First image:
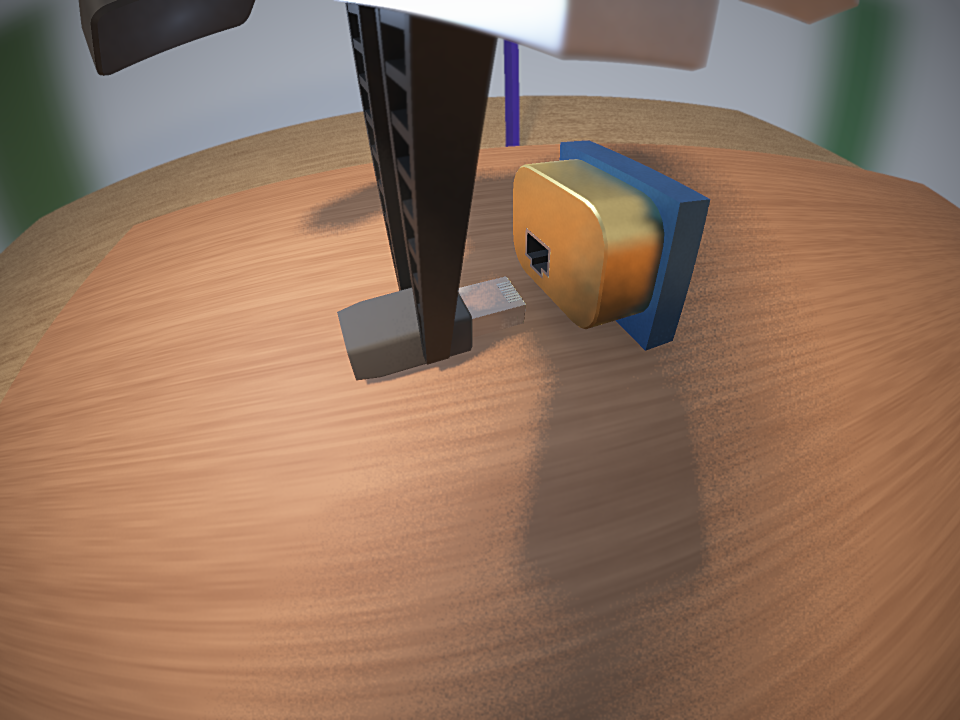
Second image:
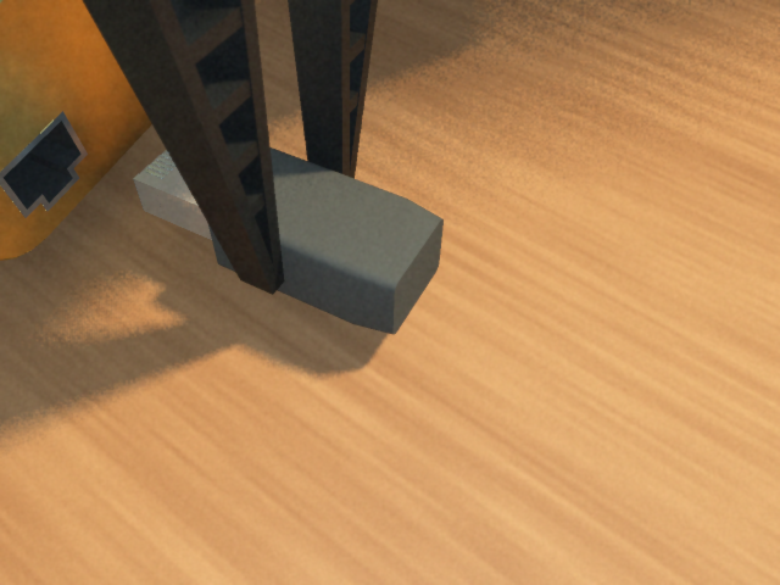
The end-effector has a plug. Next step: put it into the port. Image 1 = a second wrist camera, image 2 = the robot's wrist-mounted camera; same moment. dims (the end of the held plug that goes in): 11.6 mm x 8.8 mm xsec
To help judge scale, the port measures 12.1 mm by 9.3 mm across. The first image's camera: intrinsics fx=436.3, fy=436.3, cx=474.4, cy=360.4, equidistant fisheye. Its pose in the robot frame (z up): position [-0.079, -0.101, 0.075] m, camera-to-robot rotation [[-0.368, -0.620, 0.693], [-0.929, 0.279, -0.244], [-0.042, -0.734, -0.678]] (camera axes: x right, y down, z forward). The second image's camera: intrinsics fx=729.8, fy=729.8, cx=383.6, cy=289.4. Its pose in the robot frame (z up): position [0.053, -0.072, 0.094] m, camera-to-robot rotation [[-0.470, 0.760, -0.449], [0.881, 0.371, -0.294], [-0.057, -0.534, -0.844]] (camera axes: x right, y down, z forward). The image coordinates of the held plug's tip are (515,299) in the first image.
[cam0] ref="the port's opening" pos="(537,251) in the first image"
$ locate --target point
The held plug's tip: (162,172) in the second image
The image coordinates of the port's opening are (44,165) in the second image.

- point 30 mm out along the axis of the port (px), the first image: (433,275)
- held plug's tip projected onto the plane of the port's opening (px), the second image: (105,148)
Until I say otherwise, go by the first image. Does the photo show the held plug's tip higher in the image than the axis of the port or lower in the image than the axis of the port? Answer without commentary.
lower
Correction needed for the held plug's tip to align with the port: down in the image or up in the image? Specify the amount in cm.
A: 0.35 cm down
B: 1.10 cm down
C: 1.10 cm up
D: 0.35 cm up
C
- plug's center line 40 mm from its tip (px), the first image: (363,340)
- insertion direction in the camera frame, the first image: [0.93, -0.28, 0.24]
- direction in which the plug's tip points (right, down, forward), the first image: [0.93, -0.28, 0.24]
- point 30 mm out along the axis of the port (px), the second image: (210,236)
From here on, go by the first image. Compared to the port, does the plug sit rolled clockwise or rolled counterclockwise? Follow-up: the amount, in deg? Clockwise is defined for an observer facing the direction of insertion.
clockwise, 8.2°
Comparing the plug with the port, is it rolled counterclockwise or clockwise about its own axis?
clockwise
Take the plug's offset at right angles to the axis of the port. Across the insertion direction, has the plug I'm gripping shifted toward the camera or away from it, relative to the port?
It has shifted toward the camera.
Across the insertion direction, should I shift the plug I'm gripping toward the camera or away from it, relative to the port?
I should shift it away from the camera.
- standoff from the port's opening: 1.15 cm
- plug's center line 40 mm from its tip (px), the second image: (389,265)
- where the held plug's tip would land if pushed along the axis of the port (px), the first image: (554,289)
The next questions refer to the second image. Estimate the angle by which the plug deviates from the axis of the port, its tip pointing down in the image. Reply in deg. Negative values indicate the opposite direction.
0.0
